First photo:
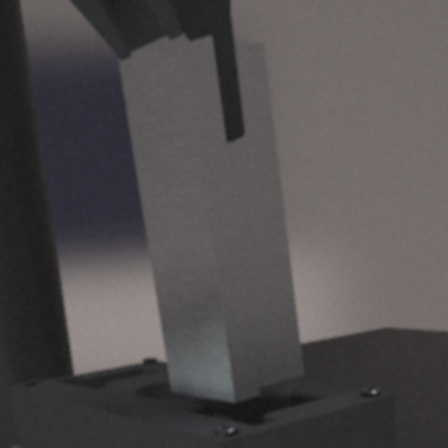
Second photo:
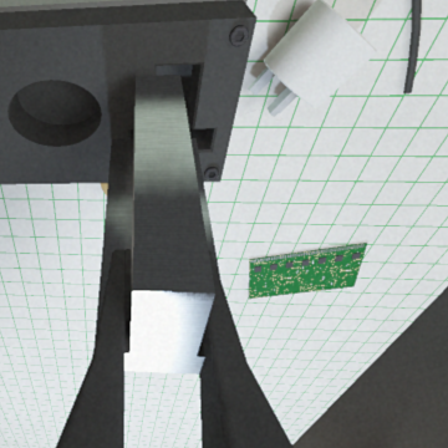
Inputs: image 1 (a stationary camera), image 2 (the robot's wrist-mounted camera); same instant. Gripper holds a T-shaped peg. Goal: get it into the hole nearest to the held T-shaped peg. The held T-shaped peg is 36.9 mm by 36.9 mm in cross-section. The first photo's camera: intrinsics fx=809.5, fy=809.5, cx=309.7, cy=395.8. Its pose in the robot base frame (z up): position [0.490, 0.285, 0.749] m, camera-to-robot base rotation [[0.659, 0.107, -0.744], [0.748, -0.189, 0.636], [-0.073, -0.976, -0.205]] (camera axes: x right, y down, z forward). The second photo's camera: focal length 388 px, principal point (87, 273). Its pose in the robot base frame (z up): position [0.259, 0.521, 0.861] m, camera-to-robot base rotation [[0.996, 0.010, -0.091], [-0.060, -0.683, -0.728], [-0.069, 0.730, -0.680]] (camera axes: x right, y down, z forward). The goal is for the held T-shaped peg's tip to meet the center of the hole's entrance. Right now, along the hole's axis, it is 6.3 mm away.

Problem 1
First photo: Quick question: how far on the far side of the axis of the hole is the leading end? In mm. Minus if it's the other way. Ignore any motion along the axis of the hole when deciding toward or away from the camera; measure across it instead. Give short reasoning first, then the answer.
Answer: The first photo: leading end at (247, 384), hole at (265, 405)
The second photo: leading end at (154, 120), hole at (174, 112)
Let g be the gap along the axis, d the offset away from the first photo's camera, and s the offset to the right in the first photo
s ≈ -5.4 mm
In the first photo it looks 7.6 mm out along the axis: 0.98 g + 0.21 d = 7.6
In the second photo it looks 0.9 mm out along the axis: 0.43 g - 0.71 d - 0.55 s = 0.9
Solving: g = 6.3 mm, d = 6.7 mm
Final answer: 6.7

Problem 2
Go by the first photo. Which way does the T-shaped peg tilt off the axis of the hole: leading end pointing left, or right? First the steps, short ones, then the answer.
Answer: Leading end at (247, 384)
50 mm back along its center line: (226, 234)
If it were straight, that would be at (233, 234)
The difference has a component of 7.1 px left
At about 3.09 px/mm, that's 7.1 / 3.09 = 2.3 mm
Its rear end leans asin(2.3 / 50) = 3° that way, so its leading end points right
Final answer: Right

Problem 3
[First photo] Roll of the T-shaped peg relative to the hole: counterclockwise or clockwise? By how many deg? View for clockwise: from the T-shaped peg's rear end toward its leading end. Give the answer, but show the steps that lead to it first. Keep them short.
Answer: Across its leading end, its midline runs from (201, 397) to (288, 373)
Matched to the hole, that would run from (201, 397) to (288, 373)
So it's rolled about 0°
Final answer: 0°

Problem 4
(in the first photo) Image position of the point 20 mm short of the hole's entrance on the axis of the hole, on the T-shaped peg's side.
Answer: (260, 345)

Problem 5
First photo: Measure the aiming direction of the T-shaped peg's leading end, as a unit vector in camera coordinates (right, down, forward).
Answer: [0.12, 0.97, 0.22]

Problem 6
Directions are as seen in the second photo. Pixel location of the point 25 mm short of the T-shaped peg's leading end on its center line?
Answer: (156, 152)

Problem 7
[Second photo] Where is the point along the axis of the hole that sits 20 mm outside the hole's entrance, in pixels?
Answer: (178, 134)

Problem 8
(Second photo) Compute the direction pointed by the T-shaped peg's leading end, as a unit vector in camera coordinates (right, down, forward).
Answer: [0.09, -0.76, 0.65]

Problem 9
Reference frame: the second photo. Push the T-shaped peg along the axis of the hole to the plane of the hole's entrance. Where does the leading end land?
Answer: (153, 113)

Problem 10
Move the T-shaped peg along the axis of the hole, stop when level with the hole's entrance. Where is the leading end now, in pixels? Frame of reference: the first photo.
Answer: (248, 402)
